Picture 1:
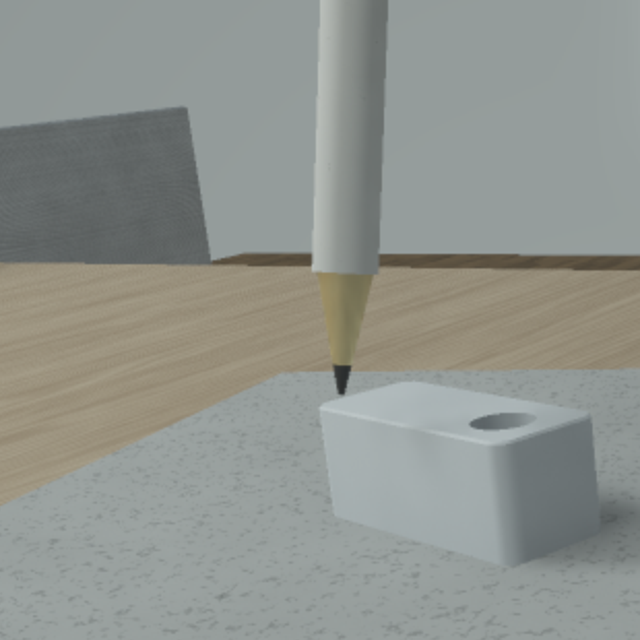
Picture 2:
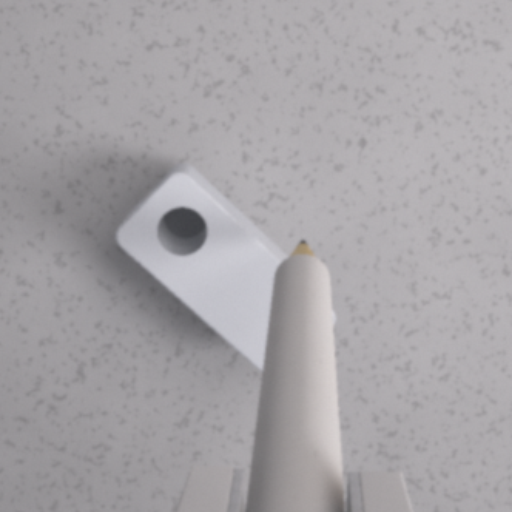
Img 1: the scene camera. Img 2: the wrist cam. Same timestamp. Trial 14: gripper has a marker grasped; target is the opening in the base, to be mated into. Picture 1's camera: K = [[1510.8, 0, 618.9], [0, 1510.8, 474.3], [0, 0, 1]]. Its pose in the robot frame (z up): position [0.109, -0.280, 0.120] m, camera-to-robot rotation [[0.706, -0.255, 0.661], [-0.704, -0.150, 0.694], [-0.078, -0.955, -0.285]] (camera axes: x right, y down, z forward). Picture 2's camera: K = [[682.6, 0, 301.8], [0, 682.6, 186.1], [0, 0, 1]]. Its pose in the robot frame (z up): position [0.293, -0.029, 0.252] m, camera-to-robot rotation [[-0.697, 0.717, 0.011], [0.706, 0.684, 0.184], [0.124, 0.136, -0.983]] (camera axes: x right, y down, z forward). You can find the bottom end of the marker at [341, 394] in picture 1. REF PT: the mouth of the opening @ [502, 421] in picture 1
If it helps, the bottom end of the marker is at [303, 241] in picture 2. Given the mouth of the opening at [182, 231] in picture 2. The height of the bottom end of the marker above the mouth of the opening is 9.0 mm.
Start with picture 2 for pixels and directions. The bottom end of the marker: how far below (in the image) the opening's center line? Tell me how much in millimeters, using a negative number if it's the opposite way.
2.5
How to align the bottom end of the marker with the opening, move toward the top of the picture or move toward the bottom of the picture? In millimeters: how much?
2.5 mm up
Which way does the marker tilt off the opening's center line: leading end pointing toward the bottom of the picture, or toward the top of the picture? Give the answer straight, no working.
up
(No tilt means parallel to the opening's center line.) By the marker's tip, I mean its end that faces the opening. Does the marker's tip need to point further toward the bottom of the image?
Yes
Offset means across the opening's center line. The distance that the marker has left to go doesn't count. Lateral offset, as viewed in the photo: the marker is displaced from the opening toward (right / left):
Right
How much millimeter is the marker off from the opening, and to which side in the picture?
38.6 mm to the right
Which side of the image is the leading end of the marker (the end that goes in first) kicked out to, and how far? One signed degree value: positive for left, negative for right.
-8°
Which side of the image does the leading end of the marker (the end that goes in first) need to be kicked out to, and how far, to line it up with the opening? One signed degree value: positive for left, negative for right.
8°
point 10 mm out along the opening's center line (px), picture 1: [498, 380]
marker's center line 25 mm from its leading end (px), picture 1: [344, 290]
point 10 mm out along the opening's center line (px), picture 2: [180, 237]
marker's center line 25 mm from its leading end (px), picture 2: [302, 273]
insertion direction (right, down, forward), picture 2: [-0.12, -0.14, 0.98]
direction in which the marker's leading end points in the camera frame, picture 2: [0.01, -0.29, 0.96]
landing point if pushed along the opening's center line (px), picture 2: [299, 236]
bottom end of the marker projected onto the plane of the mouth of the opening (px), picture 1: [346, 430]
